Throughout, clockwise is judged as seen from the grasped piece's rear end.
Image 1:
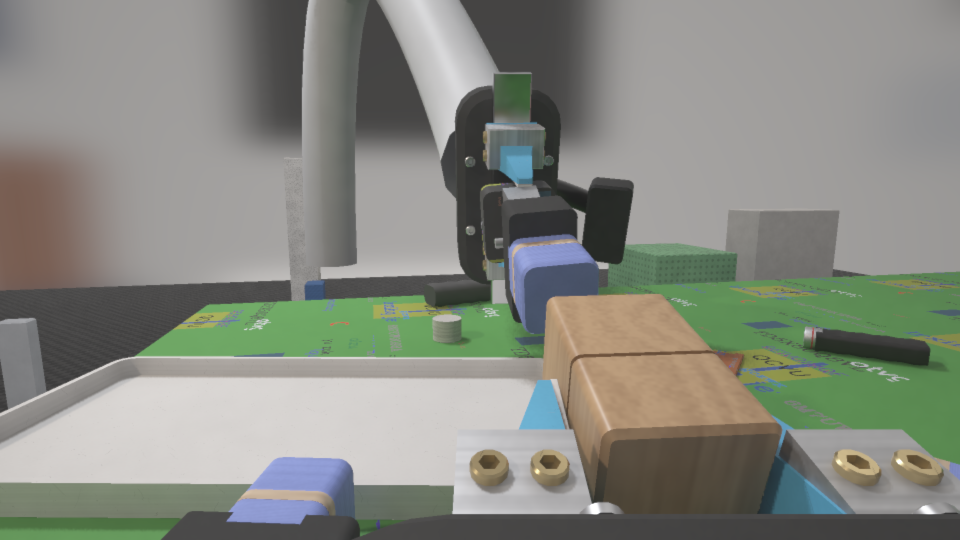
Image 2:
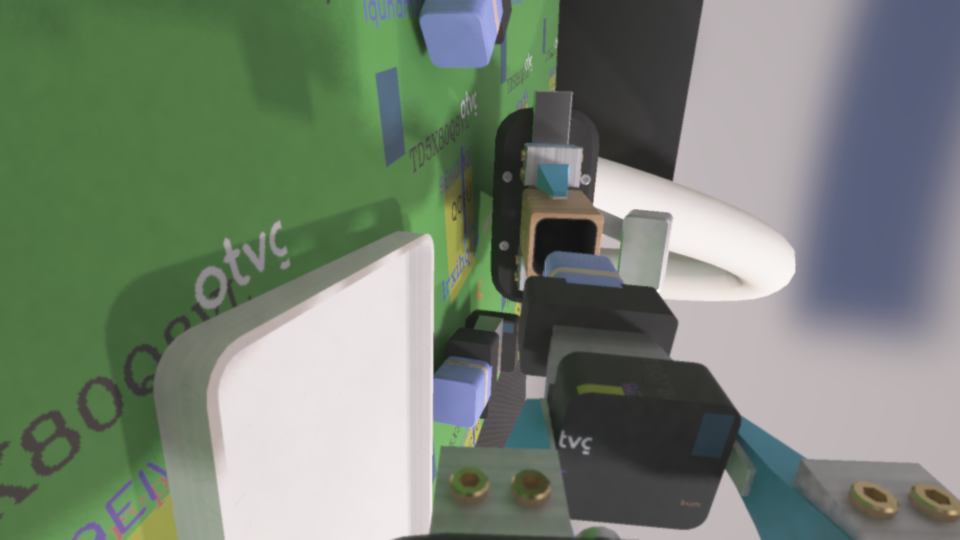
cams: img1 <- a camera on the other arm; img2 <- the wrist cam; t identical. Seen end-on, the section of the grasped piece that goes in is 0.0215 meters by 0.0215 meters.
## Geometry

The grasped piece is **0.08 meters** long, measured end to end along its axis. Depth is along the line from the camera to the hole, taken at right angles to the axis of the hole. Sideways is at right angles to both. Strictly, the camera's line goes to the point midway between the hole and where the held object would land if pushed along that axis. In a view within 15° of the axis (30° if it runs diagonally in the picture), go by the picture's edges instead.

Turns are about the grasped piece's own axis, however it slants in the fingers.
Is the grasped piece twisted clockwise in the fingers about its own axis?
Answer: yes
